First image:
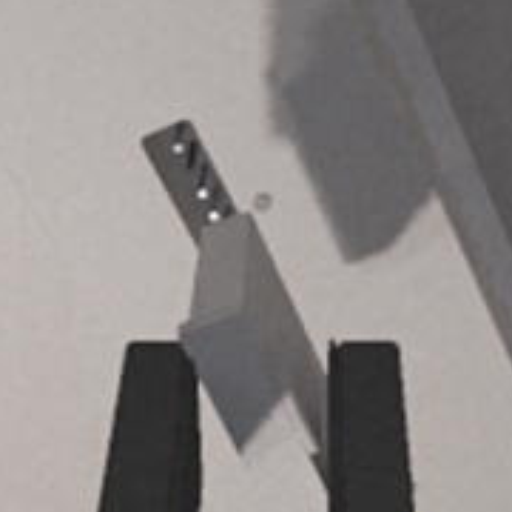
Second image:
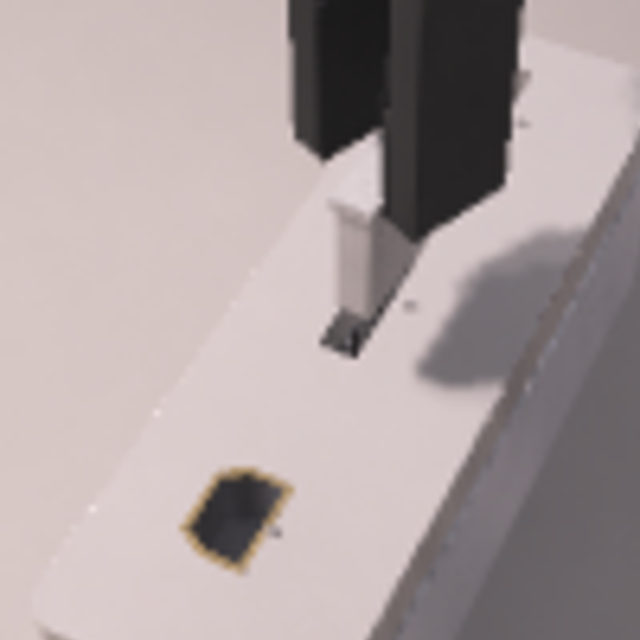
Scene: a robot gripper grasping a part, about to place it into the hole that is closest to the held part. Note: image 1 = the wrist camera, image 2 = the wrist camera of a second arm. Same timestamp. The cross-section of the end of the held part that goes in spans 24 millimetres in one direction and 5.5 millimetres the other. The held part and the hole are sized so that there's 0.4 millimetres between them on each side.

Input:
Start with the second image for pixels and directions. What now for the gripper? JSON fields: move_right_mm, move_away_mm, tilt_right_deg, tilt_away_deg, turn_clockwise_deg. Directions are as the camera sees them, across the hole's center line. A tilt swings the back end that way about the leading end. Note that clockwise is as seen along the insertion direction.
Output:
{"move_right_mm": -2.7, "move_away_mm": 6.4, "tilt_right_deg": 0, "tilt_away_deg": -1, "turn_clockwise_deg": -2}
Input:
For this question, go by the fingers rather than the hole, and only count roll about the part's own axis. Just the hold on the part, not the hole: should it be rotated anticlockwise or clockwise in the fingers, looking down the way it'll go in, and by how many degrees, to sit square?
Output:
Clockwise, 21.8°
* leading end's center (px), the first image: [271, 315]
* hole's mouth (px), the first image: [213, 222]
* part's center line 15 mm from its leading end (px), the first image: [266, 395]
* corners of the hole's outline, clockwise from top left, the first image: [137, 138], [189, 116], [285, 301], [236, 320]
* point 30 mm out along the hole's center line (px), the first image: [199, 369]
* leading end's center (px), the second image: [394, 255]
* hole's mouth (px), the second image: [374, 292]
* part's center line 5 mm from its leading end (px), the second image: [394, 231]
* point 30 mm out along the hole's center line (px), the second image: [378, 151]
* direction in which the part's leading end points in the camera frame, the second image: [0.01, 0.69, 0.72]
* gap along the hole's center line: 16 mm
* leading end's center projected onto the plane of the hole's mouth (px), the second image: [391, 327]
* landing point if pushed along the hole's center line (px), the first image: [273, 240]
